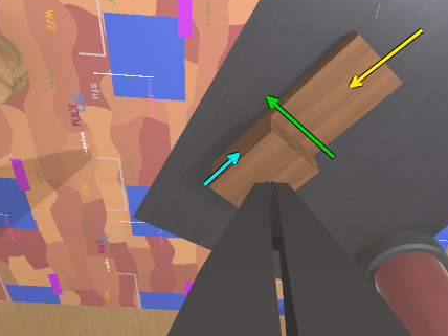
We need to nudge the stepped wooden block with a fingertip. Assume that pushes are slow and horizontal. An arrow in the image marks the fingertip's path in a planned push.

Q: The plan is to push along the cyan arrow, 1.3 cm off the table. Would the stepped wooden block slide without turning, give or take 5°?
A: No.
